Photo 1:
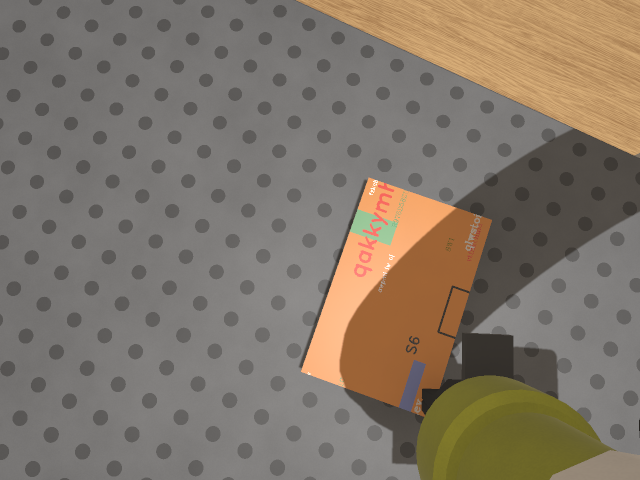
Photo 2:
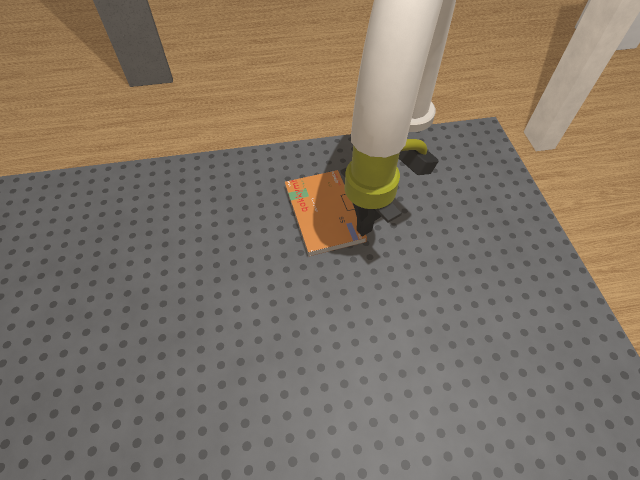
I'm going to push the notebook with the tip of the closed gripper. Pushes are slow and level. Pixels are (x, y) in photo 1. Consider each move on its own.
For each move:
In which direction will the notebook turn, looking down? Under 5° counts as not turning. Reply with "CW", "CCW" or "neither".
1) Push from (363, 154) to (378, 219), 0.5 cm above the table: neither
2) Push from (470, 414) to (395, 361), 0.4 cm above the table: CW
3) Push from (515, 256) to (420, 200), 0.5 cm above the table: CCW
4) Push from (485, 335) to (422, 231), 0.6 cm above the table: CCW
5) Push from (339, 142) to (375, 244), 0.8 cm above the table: CW
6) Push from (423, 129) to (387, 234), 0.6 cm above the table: CCW
